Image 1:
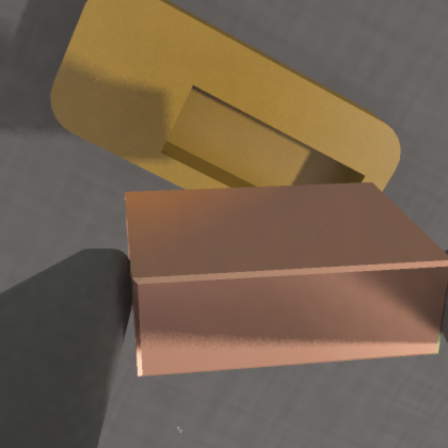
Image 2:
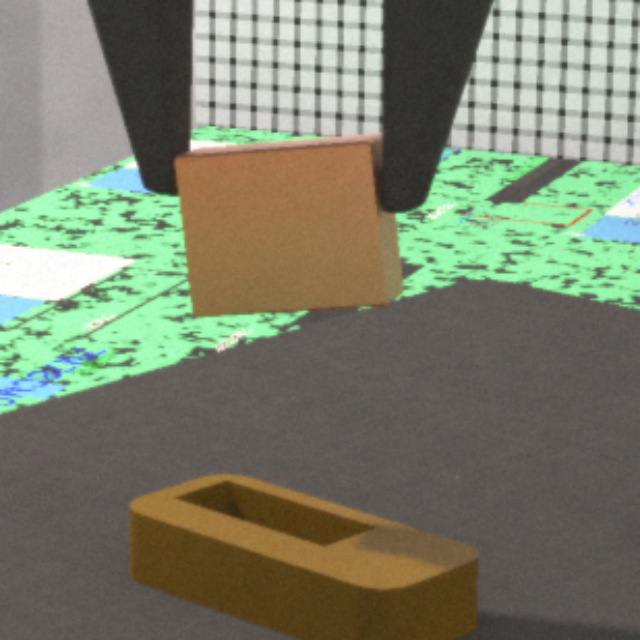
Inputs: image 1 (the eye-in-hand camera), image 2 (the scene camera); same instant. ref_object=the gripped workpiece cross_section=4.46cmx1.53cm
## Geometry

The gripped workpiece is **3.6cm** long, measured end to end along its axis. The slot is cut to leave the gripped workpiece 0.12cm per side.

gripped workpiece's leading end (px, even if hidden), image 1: (250, 226)
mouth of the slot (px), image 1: (264, 164)
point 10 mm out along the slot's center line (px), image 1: (266, 174)
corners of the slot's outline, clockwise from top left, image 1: (193, 84), (365, 175), (329, 237), (160, 152)
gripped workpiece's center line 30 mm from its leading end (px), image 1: (286, 300)
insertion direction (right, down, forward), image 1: [-0.02, -0.40, 0.92]
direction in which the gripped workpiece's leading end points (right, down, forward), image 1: [-0.16, -0.45, 0.88]
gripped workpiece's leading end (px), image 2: (298, 306)
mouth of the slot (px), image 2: (273, 512)
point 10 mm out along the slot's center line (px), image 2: (274, 470)
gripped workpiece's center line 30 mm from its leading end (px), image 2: (283, 172)
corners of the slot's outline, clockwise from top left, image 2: (172, 497), (226, 480), (378, 527), (324, 546)
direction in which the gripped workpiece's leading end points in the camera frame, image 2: [0.11, 0.99, 0.13]
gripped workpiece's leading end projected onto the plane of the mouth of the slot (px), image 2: (295, 514)
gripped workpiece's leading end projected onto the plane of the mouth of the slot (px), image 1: (243, 165)
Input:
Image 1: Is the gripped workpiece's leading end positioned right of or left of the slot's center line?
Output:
left
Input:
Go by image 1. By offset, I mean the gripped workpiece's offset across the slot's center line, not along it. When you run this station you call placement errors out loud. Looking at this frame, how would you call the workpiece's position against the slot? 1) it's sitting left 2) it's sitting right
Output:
1
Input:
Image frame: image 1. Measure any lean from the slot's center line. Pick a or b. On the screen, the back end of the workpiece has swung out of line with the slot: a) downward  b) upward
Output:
a
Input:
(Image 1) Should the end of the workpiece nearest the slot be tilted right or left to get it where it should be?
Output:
right
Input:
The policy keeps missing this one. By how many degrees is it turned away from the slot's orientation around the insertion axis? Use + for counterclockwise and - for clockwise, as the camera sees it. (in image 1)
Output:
26.9°
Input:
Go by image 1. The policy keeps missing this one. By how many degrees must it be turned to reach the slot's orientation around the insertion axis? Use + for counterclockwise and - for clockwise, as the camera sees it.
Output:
-26.9°
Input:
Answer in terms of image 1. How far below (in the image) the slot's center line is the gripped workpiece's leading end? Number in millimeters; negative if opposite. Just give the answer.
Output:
0
